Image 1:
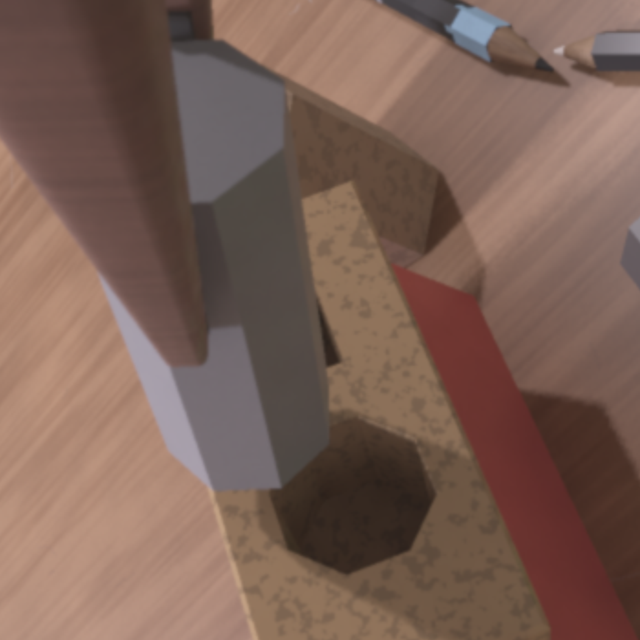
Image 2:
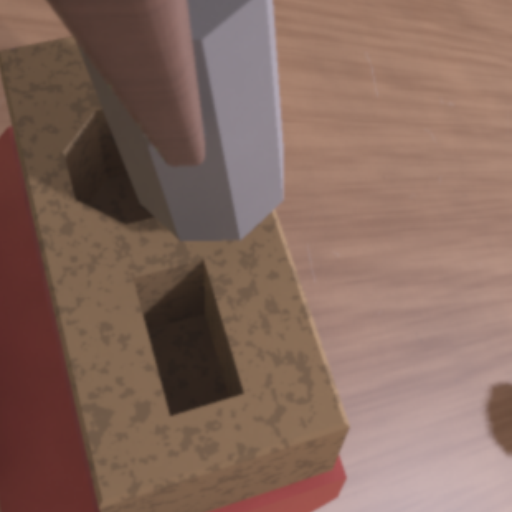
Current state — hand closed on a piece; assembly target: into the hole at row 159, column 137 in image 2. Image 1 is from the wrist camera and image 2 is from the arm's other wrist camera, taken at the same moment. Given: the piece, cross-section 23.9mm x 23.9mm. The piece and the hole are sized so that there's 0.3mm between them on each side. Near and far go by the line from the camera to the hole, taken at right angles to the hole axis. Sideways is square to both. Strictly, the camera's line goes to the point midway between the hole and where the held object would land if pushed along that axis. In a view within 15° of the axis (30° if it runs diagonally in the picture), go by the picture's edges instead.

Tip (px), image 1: (250, 418)
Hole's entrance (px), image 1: (352, 492)
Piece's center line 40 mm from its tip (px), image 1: (206, 251)
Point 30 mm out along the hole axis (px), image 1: (319, 405)
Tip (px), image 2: (212, 175)
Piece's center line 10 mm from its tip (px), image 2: (206, 149)
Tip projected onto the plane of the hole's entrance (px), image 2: (212, 204)
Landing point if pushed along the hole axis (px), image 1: (265, 448)
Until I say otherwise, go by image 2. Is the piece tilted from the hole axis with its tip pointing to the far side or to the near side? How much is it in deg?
Far side, 4°
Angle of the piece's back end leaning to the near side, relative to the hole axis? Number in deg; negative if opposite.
4
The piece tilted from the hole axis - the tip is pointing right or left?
Right
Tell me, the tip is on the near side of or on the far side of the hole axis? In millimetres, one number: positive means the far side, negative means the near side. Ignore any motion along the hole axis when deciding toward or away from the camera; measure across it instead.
-10.2
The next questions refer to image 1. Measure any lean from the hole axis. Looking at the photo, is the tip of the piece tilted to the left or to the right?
To the left.
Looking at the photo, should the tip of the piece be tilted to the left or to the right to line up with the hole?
To the right.
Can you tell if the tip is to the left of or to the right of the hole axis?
Left
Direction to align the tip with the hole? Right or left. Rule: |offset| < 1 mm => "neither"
Right
